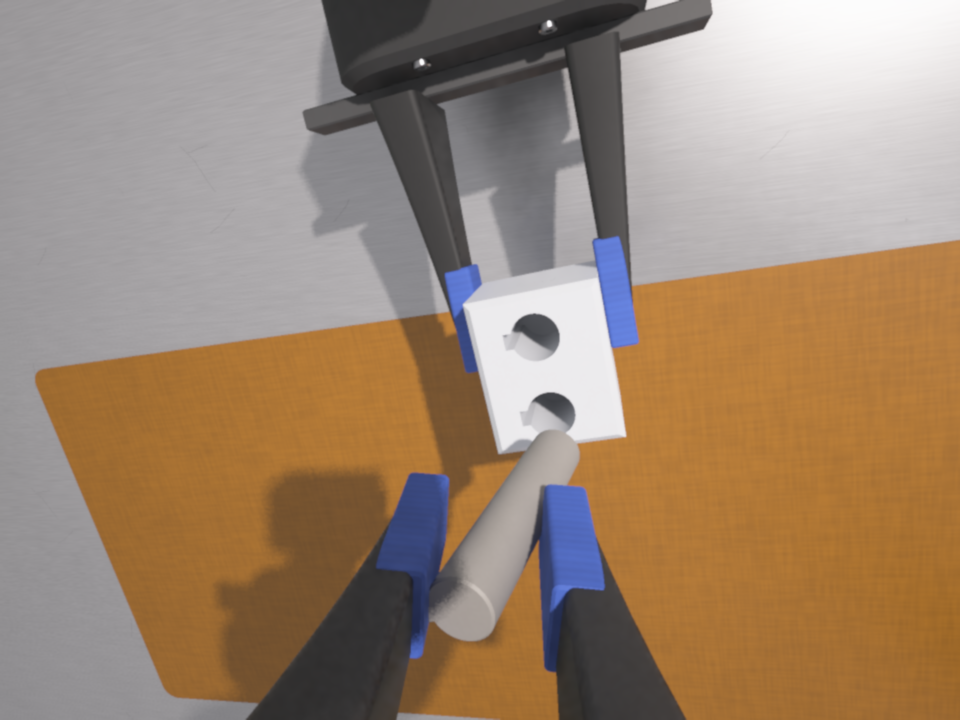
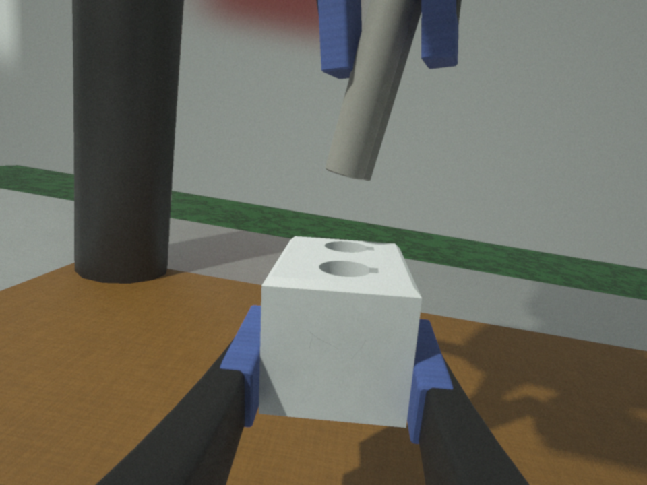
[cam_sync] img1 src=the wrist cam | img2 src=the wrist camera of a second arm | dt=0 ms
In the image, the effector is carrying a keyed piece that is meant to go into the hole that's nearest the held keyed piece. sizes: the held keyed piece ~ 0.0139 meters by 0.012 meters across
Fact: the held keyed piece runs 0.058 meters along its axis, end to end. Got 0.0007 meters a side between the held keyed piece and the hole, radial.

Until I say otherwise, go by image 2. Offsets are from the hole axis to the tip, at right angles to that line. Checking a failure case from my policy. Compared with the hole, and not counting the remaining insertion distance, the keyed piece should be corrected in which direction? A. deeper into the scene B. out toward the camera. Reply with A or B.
B
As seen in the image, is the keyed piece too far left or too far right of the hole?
Too far left
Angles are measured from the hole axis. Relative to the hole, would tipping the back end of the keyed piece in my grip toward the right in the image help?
No
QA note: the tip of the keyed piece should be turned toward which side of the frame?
Right
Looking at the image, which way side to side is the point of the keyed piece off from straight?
Left
